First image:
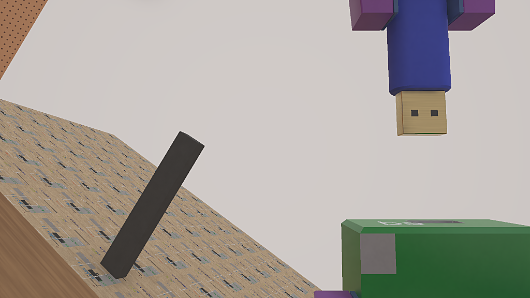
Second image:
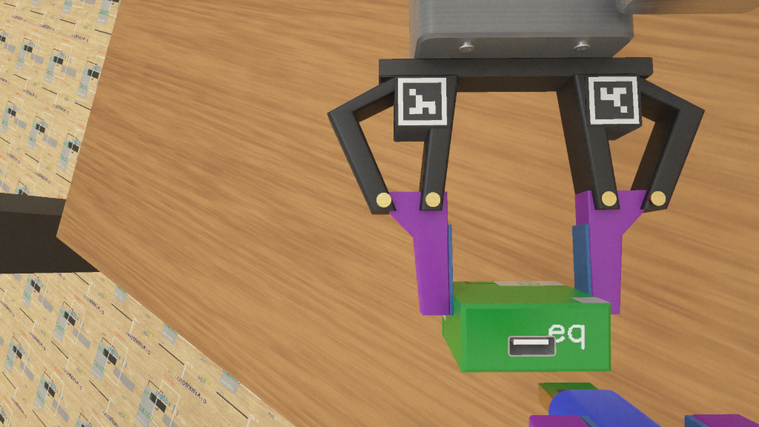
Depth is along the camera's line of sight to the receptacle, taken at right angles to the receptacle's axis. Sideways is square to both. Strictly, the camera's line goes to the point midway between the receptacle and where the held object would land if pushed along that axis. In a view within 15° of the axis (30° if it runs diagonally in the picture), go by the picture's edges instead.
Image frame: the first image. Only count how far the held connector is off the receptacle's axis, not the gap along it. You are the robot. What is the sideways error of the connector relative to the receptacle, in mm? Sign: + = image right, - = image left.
-2.1 mm
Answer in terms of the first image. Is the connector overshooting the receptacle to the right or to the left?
left
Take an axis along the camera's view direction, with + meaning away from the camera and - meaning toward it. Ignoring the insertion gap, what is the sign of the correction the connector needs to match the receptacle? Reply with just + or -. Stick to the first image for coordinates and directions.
-
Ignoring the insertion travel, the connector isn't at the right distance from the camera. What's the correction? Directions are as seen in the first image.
Bring it closer to the camera.
